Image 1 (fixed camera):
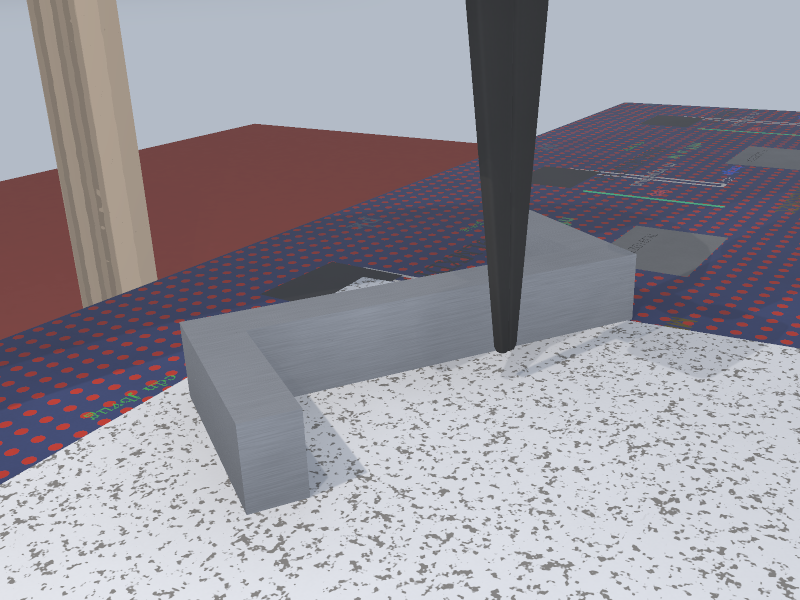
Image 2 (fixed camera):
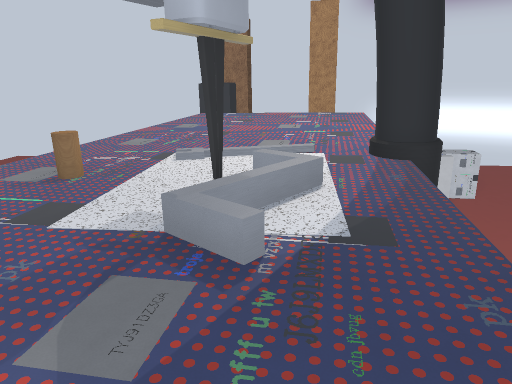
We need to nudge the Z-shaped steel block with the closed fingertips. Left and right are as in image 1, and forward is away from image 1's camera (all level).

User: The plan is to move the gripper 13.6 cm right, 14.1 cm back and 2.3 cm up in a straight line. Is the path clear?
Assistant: Yes.
